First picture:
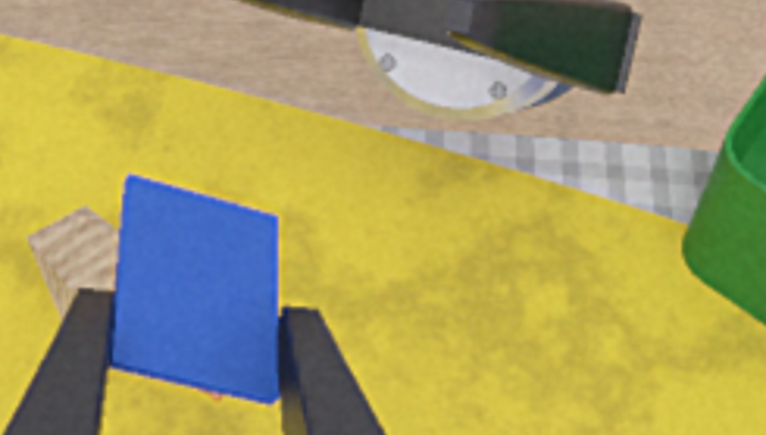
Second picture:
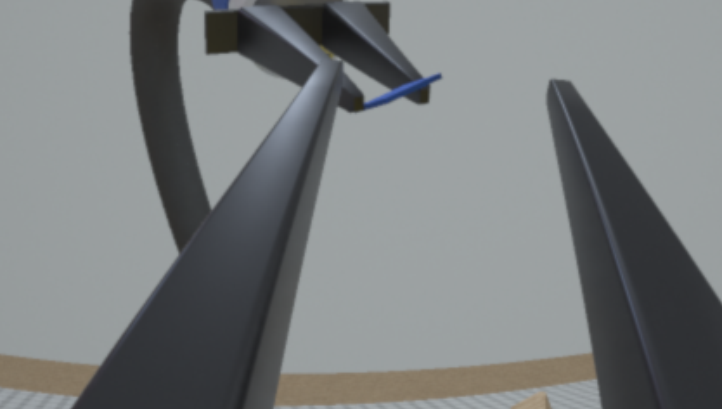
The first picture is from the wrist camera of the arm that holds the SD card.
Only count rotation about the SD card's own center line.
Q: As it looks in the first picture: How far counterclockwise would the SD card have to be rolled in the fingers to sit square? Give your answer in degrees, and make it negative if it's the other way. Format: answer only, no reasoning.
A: 17
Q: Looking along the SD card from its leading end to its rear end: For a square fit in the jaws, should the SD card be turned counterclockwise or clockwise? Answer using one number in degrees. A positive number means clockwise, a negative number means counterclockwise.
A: 17
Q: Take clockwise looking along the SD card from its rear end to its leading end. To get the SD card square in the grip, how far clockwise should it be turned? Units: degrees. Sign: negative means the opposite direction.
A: -17
